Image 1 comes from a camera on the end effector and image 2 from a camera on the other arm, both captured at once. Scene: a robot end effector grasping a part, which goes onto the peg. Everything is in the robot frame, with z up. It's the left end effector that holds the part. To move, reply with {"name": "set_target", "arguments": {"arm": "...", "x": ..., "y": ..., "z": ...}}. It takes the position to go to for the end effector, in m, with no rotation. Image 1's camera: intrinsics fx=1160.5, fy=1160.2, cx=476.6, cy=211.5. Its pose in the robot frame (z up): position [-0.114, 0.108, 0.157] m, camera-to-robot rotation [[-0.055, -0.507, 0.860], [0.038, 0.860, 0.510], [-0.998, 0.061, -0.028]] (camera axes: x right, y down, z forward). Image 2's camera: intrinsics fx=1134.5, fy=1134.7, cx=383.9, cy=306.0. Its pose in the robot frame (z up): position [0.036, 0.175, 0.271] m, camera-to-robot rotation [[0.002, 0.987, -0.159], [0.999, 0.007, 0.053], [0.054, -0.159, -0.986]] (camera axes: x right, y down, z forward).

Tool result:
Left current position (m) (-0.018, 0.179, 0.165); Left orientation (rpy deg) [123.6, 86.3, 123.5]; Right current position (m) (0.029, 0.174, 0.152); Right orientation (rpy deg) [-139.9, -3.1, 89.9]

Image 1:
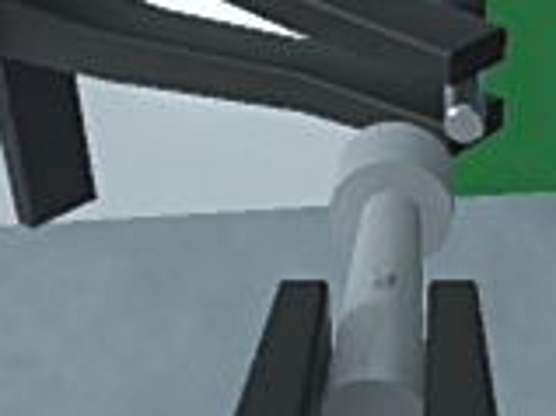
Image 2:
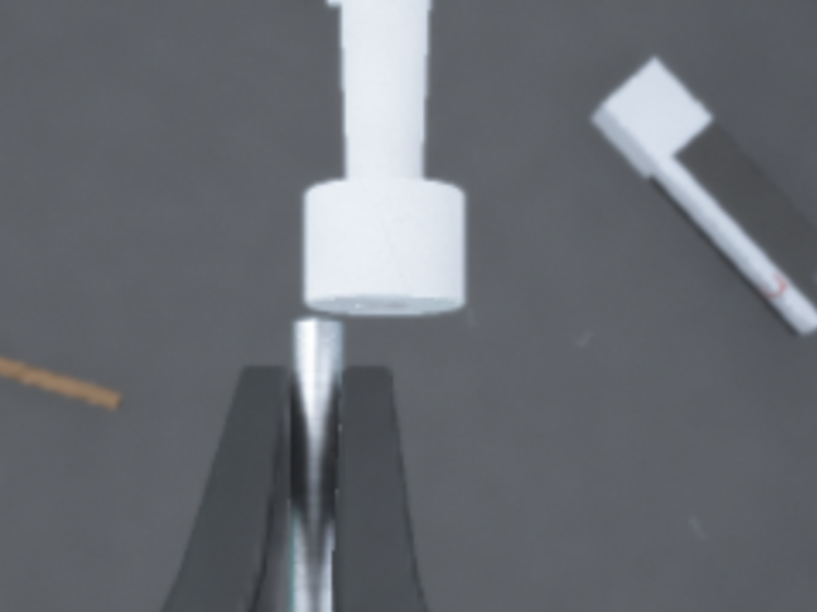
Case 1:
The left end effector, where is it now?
(-0.018, 0.179, 0.165)
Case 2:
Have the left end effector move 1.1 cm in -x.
{"name": "set_target", "arguments": {"arm": "left", "x": -0.029, "y": 0.179, "z": 0.165}}
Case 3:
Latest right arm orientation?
[-139.9, -3.1, 89.9]
